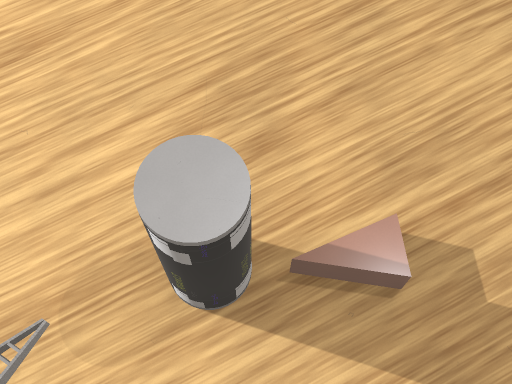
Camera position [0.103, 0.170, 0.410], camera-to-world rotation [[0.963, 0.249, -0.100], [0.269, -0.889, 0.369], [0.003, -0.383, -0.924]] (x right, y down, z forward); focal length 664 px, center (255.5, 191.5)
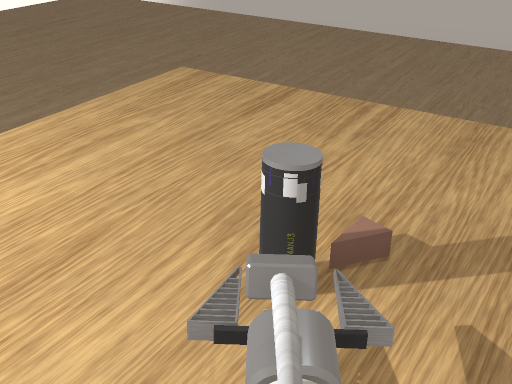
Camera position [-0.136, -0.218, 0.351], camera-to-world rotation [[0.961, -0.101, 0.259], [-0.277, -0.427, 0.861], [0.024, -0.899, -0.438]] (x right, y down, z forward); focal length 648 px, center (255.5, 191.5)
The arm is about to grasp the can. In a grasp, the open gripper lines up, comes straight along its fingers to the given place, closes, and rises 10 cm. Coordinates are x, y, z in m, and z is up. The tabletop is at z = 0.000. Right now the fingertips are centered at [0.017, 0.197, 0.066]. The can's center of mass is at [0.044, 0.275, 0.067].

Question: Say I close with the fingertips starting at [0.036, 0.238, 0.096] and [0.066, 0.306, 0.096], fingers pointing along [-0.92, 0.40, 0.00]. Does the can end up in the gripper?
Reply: Yes
